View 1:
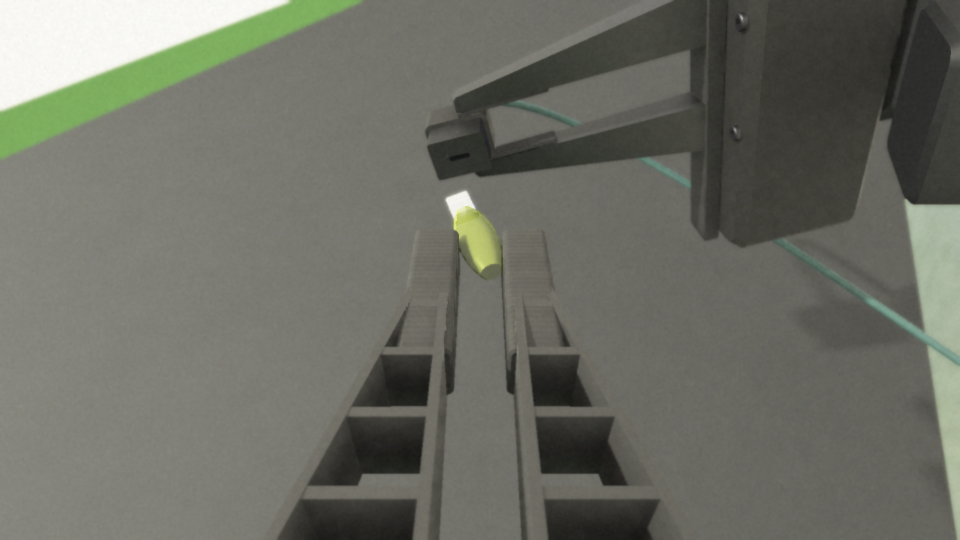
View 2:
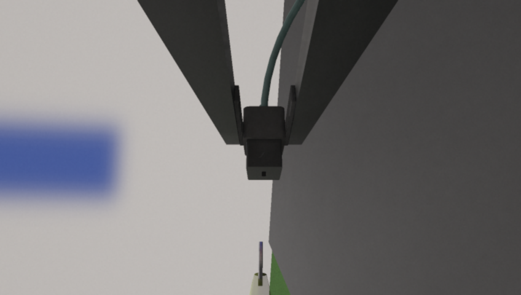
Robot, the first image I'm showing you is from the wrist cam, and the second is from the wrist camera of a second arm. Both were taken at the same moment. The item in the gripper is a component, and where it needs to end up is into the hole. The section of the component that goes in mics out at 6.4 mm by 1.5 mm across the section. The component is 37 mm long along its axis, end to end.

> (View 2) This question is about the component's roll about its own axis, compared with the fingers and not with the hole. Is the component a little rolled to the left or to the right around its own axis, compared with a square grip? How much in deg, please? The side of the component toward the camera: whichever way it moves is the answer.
left, 16 degrees

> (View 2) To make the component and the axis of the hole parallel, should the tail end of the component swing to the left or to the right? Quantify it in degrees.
right, 1 degree

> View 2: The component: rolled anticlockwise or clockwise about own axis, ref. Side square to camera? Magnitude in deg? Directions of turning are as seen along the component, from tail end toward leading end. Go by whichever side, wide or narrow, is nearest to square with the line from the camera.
0 degrees

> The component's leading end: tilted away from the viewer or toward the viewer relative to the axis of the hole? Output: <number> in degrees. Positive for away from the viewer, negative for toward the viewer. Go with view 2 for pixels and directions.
15

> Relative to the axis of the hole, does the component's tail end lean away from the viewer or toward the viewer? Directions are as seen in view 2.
toward

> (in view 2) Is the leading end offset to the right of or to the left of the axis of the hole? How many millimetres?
left, 1 mm

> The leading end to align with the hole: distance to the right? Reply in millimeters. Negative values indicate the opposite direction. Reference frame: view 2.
1

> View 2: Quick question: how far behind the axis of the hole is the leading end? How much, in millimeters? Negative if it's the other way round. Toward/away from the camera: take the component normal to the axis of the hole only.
0

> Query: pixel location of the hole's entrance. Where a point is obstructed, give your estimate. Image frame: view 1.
[459, 157]

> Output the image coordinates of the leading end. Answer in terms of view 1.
[456, 196]

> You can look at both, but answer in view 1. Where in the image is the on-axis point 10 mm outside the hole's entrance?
[458, 172]

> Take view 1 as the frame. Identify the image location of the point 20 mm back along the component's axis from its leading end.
[473, 232]

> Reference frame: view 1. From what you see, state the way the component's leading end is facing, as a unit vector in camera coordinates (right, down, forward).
[-0.24, -0.55, 0.80]

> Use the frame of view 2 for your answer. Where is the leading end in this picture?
[260, 244]

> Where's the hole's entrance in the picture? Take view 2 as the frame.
[263, 174]

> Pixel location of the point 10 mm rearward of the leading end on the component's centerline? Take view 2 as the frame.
[260, 274]

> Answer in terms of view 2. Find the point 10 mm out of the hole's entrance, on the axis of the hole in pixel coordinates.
[264, 199]

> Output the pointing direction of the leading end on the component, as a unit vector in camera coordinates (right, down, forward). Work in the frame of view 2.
[0.01, -0.81, 0.59]

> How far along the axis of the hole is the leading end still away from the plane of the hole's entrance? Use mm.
26 mm

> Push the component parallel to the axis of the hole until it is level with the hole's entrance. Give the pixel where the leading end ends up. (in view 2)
[260, 173]

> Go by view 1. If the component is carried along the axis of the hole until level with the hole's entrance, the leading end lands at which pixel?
[459, 153]
